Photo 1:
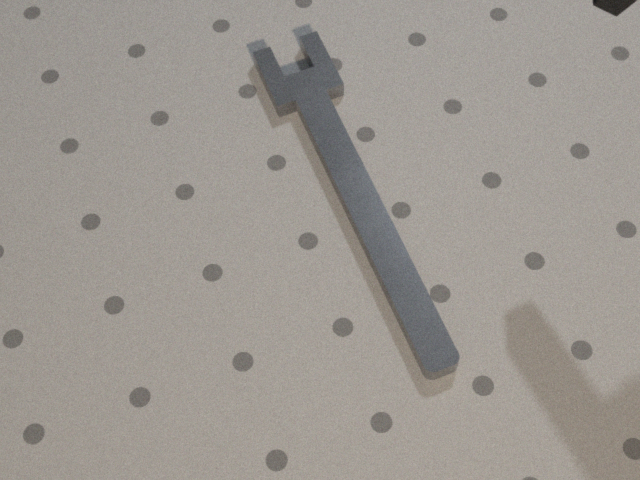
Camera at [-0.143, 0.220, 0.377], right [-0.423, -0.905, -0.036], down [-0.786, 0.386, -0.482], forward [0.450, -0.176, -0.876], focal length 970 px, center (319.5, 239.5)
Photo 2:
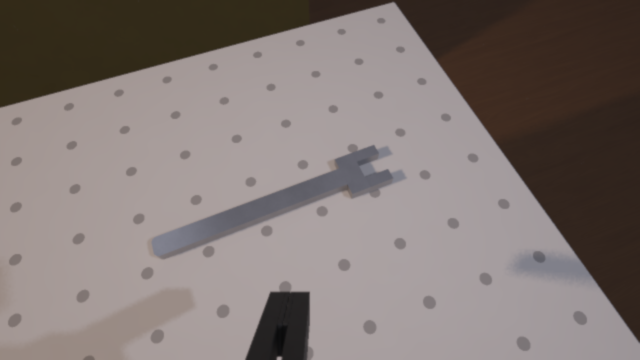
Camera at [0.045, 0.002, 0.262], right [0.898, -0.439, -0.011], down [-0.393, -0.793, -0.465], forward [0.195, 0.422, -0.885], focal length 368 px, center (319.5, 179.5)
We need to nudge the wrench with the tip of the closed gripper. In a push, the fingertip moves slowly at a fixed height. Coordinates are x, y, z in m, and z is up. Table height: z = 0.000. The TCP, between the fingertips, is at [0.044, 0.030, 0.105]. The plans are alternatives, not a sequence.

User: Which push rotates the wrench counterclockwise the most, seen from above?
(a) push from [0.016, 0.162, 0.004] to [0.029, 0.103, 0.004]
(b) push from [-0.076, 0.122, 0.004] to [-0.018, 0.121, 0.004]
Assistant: (a)

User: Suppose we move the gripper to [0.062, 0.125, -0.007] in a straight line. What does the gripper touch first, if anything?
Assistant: The wrench

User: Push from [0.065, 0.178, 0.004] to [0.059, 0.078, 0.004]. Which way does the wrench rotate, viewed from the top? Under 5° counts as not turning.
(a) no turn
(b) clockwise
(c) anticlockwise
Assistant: c

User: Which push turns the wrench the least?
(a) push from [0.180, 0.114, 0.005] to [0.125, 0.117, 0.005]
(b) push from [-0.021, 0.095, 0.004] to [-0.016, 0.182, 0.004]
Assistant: (a)

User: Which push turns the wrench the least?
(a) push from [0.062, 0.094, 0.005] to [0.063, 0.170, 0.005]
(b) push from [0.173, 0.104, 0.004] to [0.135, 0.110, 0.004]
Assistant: (b)

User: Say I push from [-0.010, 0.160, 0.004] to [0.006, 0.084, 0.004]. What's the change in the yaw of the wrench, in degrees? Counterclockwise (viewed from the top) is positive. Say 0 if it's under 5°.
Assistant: 29
